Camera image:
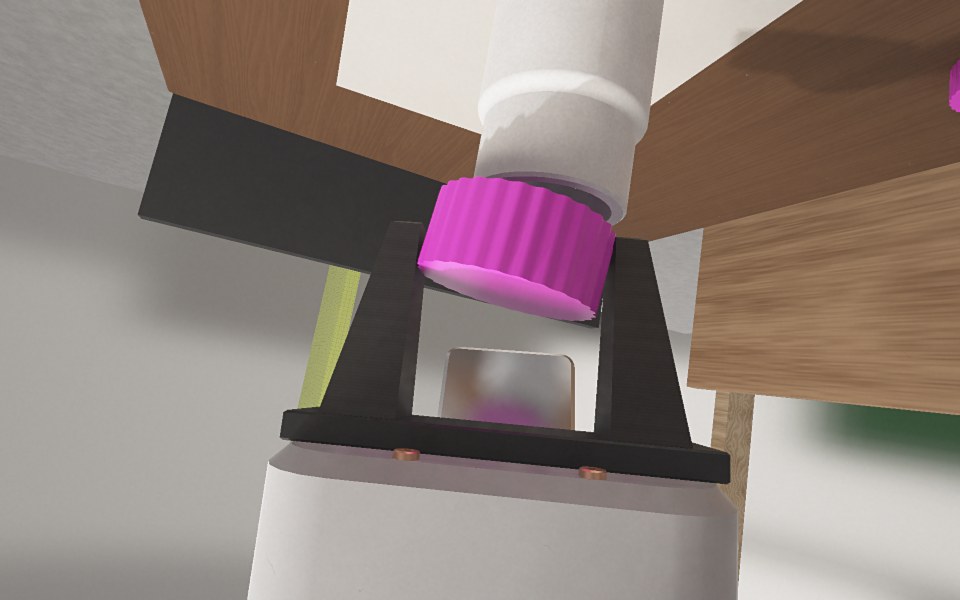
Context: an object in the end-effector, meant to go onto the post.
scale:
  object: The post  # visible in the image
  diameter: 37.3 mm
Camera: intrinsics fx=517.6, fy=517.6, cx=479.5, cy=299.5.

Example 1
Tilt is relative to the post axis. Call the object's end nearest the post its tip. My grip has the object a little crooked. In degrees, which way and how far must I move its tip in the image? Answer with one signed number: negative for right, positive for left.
6°
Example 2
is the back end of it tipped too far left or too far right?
left
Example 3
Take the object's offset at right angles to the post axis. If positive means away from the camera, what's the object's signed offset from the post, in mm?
-3.2 mm
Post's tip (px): [546, 208]
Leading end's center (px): [525, 219]
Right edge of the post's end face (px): [621, 219]
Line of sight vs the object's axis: 71°
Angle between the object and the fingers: 11°
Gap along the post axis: 4.6 mm
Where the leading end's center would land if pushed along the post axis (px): [528, 200]
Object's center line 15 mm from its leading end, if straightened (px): [515, 281]
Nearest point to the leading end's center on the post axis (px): [543, 226]
